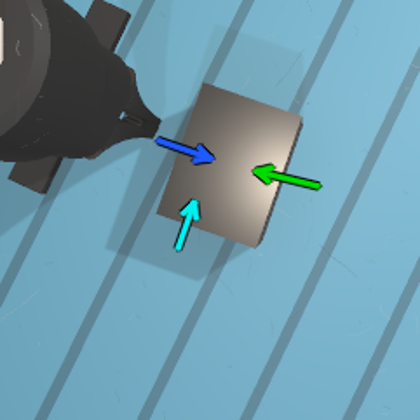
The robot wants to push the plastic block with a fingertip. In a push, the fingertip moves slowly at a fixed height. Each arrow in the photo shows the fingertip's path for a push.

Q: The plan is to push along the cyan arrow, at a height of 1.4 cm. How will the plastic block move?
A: It slides, and turns clockwise by about 10° (seen from above).
